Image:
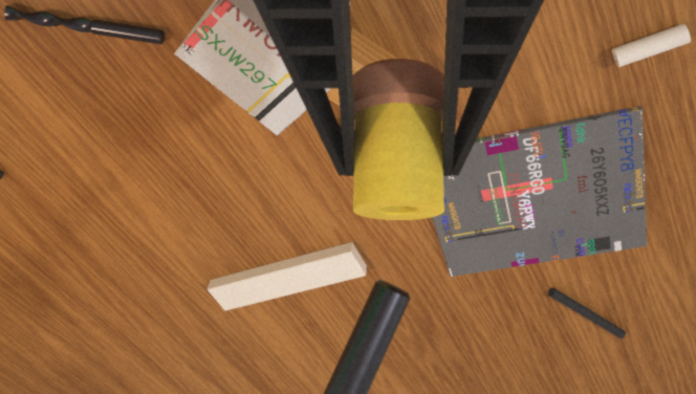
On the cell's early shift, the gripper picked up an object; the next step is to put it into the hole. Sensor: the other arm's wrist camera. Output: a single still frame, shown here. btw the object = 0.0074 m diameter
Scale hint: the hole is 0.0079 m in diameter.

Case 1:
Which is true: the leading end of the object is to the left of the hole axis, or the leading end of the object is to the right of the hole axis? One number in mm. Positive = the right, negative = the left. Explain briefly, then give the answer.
Leading end at (394, 286), hole at (398, 211)
Gap along the axis ≈ 15.4 mm
Pushed straight in, it lands at (394, 206)
Its miss has a component of 4.0 px to the left
Scale that way ≈ 4.98 px/mm
Offset = 4.0 / 4.98 = 0.8 mm
=> -0.8
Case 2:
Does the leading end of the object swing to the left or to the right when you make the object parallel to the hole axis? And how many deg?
left, 25°
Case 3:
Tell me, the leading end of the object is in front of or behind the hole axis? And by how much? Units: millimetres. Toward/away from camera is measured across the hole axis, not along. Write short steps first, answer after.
Leading end at (394, 286), hole at (398, 211)
Gap along the axis ≈ 15.4 mm
Pushed straight in, it lands at (394, 206)
Its miss has a component of 4.3 px toward the viewer
Scale that way ≈ 1.1 px/mm
Offset = 4.3 / 1.1 = 3.9 mm
=> in front, 3.9 mm
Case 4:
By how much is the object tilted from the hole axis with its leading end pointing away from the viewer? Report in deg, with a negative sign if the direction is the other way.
-9
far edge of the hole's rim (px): (398, 215)
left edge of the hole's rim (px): (379, 210)
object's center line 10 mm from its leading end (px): (371, 336)
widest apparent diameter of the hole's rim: 38 px
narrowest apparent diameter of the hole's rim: 8 px
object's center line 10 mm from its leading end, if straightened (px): (394, 342)
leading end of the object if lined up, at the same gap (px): (398, 288)
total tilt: 27°
